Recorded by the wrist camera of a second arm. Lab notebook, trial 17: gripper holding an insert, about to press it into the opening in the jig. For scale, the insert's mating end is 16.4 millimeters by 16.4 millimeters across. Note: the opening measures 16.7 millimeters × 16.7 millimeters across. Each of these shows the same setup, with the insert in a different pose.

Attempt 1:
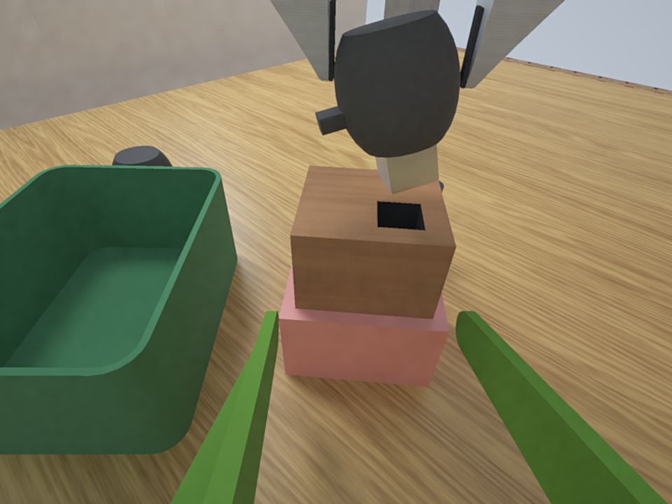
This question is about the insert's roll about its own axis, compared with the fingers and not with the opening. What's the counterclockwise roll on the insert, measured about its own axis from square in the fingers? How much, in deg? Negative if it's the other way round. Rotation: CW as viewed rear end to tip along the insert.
15
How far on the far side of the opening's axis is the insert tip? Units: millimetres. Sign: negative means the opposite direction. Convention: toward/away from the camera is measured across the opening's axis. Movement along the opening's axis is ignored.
4.8
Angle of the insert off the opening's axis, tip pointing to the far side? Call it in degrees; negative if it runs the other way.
-2
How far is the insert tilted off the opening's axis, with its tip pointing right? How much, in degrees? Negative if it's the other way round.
15
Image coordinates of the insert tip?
(407, 178)
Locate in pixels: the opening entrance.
(400, 215)
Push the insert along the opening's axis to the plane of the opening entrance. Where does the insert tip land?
(402, 207)
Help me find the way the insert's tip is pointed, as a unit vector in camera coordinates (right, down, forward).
[0.23, 0.79, 0.57]

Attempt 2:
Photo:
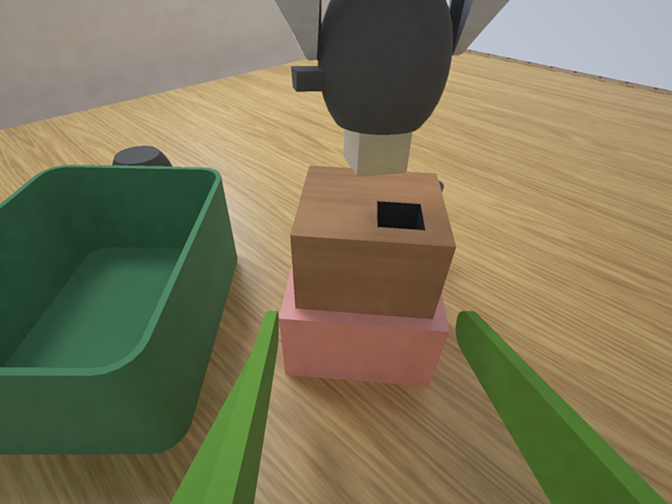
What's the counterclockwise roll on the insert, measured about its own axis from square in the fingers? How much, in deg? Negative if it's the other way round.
0
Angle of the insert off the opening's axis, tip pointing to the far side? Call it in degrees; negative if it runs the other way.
-6
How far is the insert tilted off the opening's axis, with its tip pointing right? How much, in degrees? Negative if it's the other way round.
1
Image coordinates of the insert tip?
(373, 165)
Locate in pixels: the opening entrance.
(400, 215)
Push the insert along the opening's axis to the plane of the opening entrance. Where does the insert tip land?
(368, 213)
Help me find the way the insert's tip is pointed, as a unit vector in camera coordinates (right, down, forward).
[-0.03, 0.82, 0.57]

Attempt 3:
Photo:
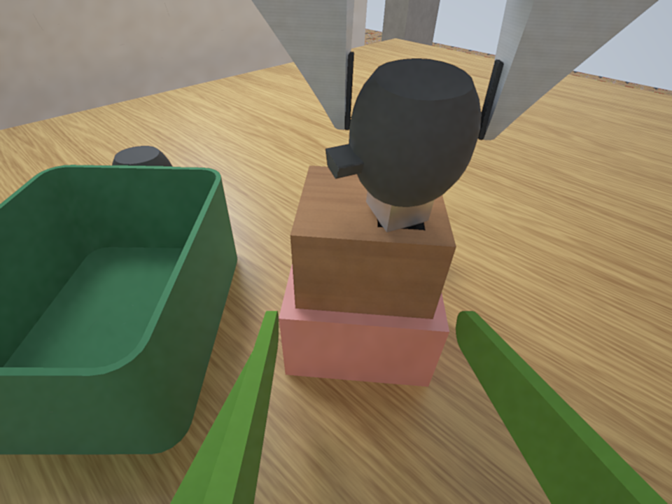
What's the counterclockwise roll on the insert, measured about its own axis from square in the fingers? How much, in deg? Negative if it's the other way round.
29
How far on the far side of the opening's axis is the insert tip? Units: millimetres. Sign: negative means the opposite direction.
-1.0
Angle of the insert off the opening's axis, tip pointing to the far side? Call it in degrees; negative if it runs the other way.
8
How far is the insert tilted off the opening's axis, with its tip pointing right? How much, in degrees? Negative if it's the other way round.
-1
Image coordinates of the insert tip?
(396, 212)
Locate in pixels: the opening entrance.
(400, 215)
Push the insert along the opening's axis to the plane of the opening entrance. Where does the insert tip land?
(395, 215)
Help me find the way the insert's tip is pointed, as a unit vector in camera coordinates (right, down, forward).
[-0.02, 0.66, 0.75]

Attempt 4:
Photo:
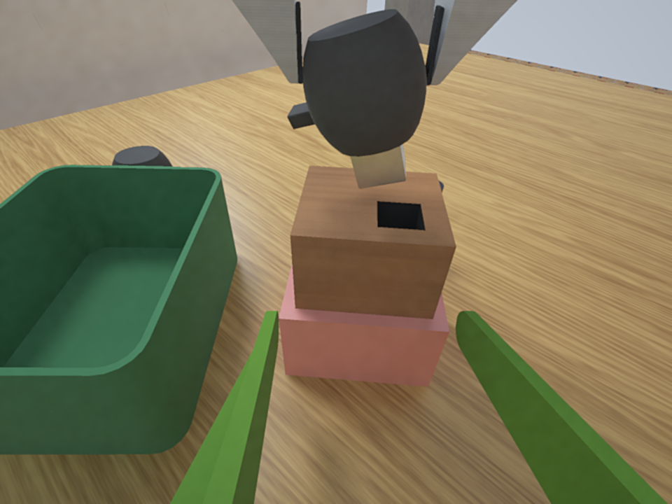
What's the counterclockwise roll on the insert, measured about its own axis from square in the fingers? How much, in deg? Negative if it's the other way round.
-11
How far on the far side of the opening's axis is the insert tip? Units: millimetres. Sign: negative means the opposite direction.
7.1
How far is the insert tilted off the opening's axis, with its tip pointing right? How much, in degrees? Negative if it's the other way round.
17
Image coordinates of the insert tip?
(382, 173)
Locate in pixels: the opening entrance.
(400, 215)
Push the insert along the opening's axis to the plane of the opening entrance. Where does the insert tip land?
(379, 201)
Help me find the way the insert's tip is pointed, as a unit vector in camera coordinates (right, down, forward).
[0.26, 0.75, 0.61]

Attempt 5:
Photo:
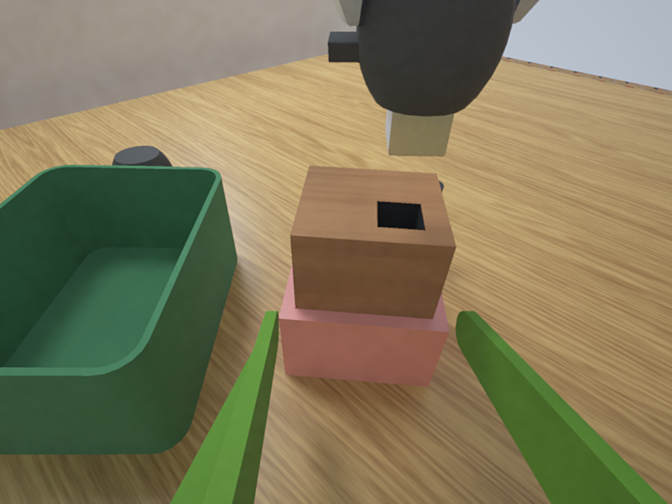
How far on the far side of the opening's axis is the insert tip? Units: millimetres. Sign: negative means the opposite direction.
-2.3
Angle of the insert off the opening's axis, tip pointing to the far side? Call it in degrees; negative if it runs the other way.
3
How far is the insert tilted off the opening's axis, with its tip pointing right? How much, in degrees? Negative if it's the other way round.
1
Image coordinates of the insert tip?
(413, 143)
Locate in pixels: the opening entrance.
(400, 215)
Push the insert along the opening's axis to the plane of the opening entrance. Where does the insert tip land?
(399, 218)
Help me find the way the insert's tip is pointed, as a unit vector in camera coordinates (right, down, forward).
[0.01, 0.72, 0.69]

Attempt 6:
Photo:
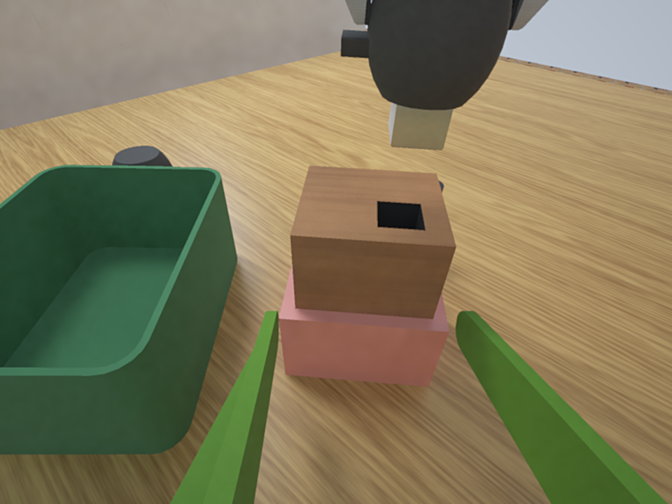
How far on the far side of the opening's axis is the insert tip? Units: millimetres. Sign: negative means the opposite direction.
7.2
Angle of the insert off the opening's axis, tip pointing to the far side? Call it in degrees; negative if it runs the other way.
0
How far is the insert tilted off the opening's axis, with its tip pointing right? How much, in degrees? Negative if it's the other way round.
-1
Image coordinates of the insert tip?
(413, 138)
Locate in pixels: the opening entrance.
(400, 215)
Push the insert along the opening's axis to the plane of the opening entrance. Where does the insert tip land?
(402, 204)
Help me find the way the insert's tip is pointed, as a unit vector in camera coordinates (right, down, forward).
[-0.04, 0.75, 0.66]

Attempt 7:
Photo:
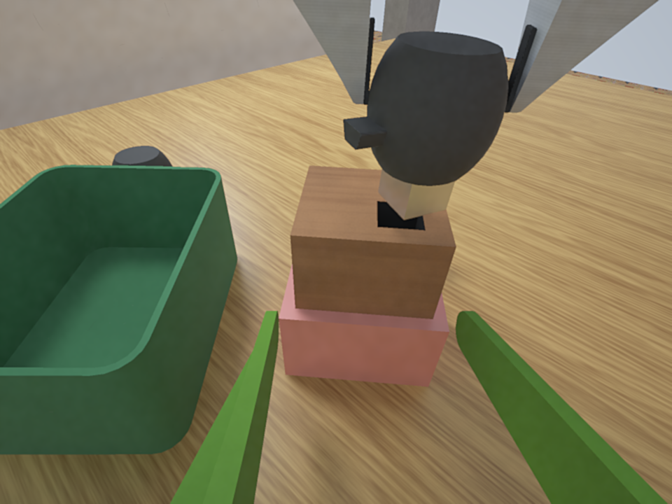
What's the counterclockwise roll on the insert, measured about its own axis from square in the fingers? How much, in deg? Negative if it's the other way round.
29
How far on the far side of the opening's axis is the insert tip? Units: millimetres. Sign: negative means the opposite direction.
-4.9
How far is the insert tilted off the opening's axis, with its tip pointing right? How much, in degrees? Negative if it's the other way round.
-2
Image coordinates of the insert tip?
(411, 202)
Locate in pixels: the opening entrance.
(400, 215)
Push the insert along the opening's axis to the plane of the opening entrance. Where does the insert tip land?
(406, 224)
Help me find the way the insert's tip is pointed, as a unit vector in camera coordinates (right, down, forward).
[-0.07, 0.75, 0.66]
